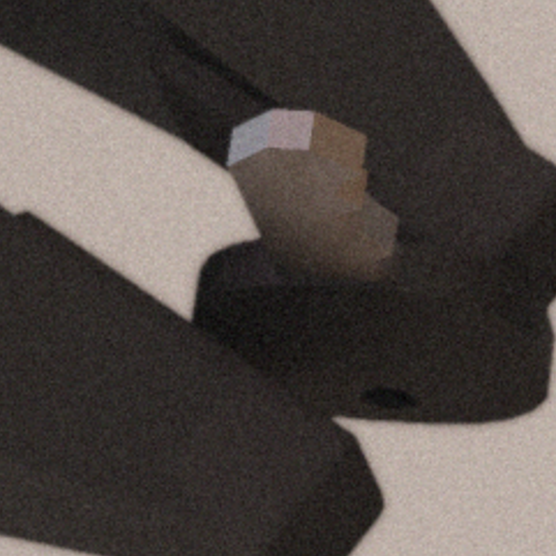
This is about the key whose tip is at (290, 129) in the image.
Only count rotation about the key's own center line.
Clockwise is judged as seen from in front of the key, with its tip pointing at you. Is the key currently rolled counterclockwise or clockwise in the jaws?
counterclockwise
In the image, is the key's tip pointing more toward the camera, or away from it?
toward
